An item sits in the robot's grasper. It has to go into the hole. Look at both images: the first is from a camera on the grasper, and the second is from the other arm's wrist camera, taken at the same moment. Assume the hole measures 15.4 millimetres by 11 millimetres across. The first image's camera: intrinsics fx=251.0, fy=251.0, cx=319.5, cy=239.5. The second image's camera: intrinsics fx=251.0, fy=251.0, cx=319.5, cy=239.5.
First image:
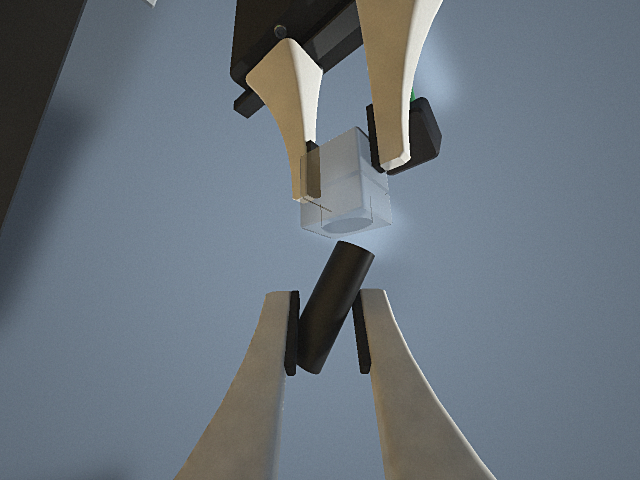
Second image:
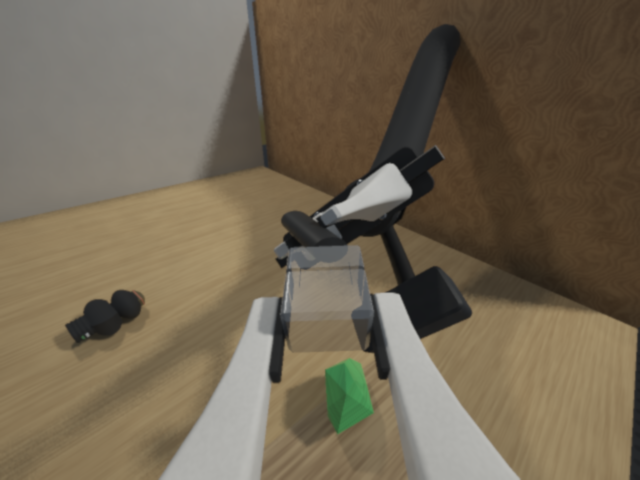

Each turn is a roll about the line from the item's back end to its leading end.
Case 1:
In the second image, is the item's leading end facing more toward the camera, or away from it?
toward
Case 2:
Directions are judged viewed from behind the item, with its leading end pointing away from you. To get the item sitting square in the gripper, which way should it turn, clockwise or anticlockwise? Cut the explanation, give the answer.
anticlockwise
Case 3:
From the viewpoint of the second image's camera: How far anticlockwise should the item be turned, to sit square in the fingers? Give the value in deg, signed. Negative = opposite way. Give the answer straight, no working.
-27
